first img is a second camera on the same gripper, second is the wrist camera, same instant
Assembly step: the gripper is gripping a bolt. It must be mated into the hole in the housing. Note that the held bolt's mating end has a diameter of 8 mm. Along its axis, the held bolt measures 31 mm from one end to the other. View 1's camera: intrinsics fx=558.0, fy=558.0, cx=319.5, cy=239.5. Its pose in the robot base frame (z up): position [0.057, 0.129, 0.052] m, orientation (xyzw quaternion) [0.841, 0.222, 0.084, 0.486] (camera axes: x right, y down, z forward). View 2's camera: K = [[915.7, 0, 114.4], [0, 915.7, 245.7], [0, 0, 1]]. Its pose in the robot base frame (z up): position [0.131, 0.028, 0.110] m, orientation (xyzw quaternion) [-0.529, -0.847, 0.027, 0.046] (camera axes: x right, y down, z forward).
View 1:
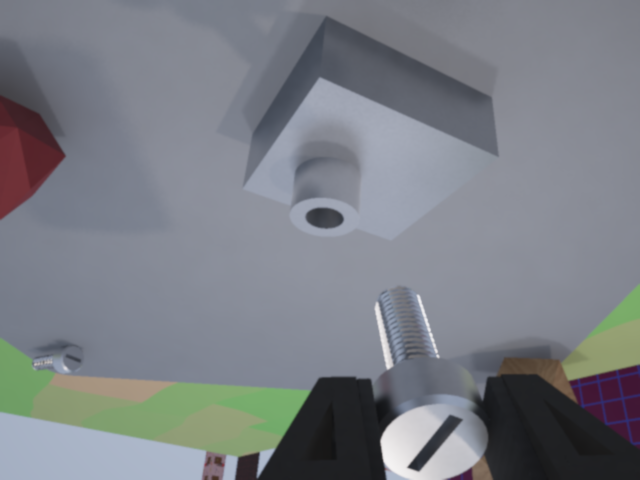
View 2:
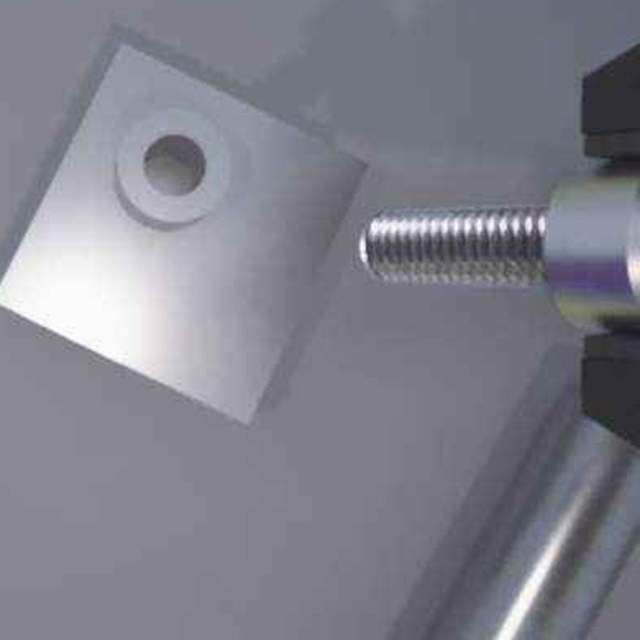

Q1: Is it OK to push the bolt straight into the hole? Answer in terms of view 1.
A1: Not yet. Swing the bolt's tail end 6° left and 31° away from the camera, pivoting on its tip. Move the bolt 15.4 mm left and 18.8 mm away from the camera. Then slide it straight in.
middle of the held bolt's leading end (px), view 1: (397, 303)
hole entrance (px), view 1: (324, 218)
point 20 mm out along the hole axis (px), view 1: (317, 296)
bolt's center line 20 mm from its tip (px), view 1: (417, 382)
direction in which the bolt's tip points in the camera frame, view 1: [-0.03, -0.47, 0.88]
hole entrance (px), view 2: (174, 165)
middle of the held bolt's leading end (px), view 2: (381, 246)
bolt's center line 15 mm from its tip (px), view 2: (504, 246)
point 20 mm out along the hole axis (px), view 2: (193, 135)
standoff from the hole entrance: 29.4 mm
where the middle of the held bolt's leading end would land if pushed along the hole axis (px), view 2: (312, 265)
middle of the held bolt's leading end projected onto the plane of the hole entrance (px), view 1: (397, 170)

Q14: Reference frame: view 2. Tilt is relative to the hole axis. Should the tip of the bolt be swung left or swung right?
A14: It should be swung right.

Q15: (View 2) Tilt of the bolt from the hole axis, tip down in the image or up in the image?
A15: up
